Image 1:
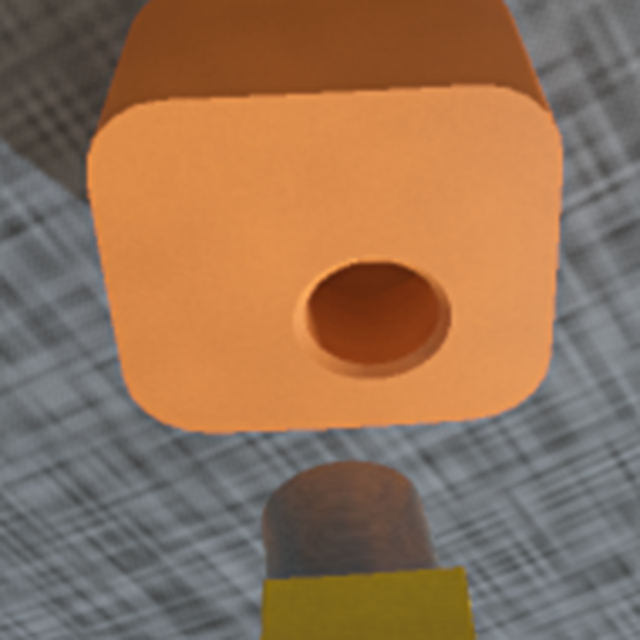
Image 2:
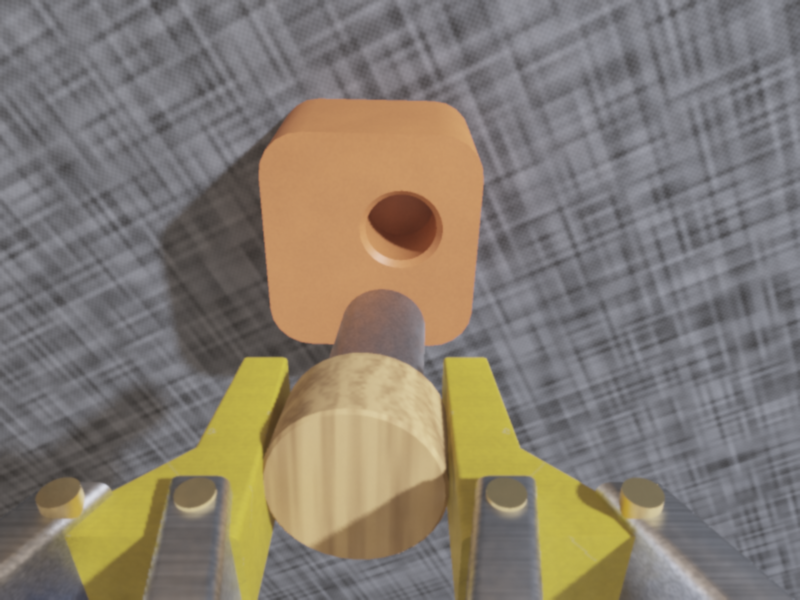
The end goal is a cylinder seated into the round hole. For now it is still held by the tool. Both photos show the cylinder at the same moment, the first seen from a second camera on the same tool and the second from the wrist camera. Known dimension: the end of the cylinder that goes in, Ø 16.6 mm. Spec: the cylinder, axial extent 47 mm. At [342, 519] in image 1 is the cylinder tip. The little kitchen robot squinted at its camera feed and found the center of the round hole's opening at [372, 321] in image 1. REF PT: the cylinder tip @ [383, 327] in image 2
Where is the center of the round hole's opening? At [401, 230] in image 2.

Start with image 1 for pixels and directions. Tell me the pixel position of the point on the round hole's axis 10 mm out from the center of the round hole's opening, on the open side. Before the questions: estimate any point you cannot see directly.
[377, 371]
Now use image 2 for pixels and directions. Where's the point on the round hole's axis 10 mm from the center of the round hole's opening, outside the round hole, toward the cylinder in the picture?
[401, 247]
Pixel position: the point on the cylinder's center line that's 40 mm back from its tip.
[360, 455]
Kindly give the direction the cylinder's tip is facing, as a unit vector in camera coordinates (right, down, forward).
[0.06, -0.40, 0.91]
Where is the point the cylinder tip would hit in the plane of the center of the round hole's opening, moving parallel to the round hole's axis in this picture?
[386, 248]
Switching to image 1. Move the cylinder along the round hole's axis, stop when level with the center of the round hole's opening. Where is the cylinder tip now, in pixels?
[333, 302]
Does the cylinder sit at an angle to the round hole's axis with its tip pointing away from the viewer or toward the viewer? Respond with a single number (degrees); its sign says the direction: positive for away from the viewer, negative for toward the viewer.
3
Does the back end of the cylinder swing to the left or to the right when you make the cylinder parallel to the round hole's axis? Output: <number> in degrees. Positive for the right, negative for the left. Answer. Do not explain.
-6
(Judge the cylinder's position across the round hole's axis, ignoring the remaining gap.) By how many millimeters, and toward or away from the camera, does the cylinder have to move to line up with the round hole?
3.5 mm away from the camera.
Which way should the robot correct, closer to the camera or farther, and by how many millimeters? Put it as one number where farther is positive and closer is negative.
+3.5 mm
